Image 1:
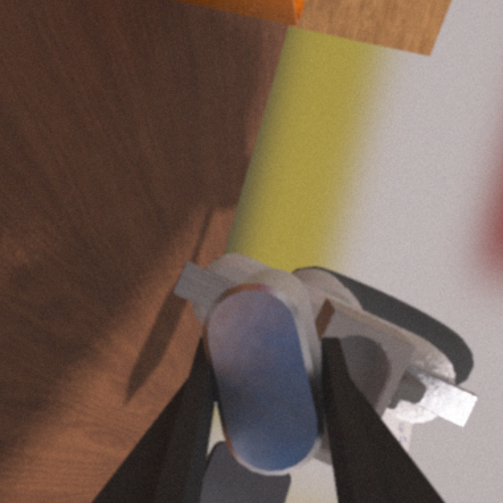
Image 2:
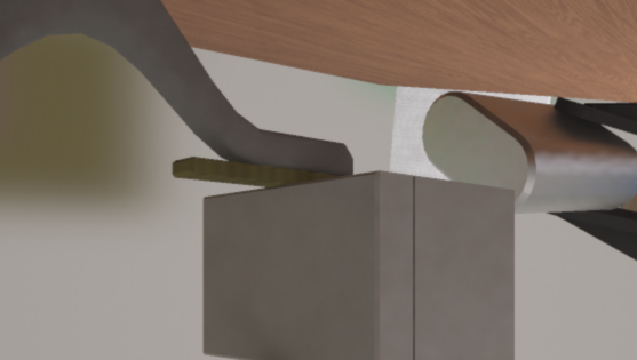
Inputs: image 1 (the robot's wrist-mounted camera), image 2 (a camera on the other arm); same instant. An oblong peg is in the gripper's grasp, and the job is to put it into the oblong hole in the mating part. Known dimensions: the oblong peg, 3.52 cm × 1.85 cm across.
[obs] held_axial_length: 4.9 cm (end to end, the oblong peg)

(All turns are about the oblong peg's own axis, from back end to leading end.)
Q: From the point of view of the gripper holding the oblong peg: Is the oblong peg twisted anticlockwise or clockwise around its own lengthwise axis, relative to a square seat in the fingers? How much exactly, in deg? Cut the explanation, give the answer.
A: 13° anticlockwise

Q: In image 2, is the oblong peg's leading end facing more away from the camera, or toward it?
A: Toward
